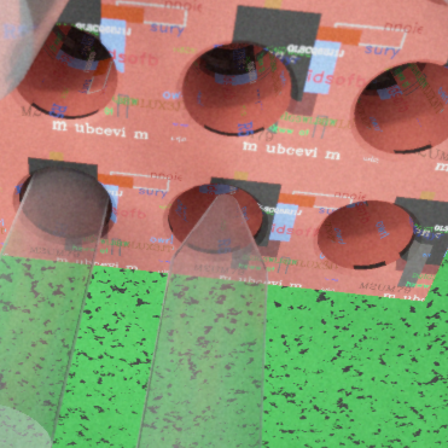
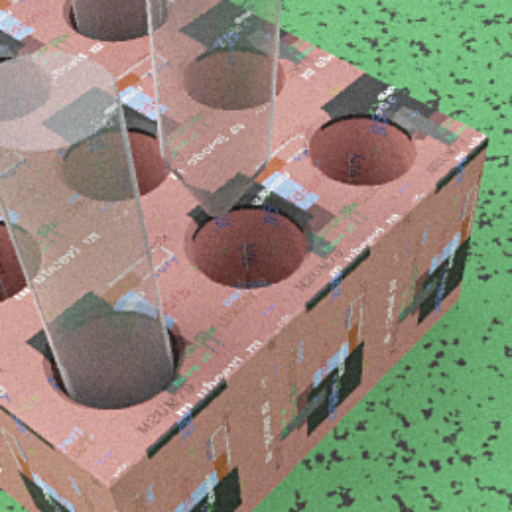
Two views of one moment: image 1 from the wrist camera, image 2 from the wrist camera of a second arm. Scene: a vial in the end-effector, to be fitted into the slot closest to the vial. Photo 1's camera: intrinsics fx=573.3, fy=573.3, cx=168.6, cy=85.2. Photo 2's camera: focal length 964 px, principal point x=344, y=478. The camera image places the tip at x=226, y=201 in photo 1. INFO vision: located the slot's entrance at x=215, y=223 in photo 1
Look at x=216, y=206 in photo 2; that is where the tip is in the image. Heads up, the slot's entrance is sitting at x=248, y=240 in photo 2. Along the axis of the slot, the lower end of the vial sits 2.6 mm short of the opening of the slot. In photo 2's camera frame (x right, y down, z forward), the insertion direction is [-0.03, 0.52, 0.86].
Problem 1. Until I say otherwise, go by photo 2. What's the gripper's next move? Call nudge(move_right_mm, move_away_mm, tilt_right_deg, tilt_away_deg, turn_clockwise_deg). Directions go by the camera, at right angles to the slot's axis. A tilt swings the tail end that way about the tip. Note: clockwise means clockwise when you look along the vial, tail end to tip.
nudge(6.6, -9.2, -4, 11, 0)
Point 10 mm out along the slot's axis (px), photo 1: x=215, y=250
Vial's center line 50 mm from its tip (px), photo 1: x=204, y=393
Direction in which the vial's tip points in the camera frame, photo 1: [0.16, -0.64, 0.75]
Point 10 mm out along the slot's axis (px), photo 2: x=246, y=208
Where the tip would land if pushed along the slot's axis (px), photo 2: x=217, y=214
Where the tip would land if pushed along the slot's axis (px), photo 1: x=226, y=194
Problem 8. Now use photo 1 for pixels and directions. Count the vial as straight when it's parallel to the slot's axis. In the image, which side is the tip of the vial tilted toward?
Right
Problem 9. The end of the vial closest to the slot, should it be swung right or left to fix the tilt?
It should be swung left.
